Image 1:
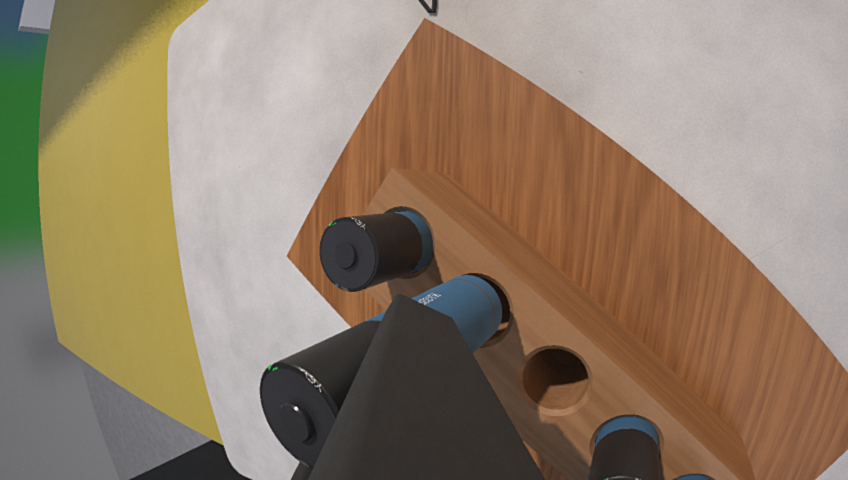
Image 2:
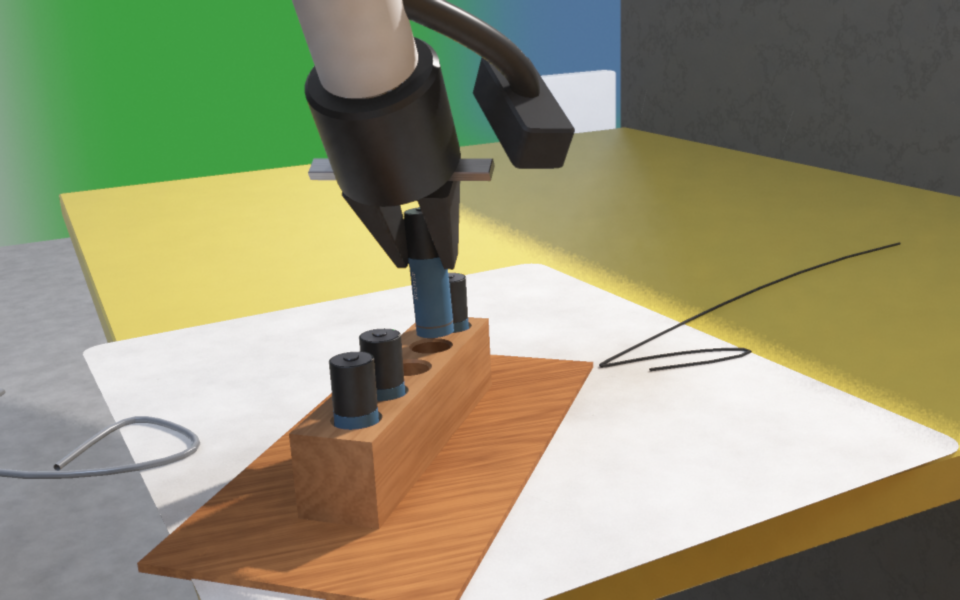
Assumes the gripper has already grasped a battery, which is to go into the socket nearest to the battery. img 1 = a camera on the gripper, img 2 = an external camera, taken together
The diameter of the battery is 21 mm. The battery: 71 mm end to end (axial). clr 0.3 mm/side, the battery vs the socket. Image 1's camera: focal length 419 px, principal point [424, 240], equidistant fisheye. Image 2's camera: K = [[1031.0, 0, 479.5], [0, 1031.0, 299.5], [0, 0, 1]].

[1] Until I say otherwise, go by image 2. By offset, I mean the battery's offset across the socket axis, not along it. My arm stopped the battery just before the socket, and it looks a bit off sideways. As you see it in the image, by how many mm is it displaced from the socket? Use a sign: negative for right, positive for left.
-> -3 mm
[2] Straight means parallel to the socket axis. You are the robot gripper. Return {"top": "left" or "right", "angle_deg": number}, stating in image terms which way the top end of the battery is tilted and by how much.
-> {"top": "left", "angle_deg": 2}
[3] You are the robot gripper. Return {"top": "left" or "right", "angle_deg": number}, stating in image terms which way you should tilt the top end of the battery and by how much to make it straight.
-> {"top": "right", "angle_deg": 2}
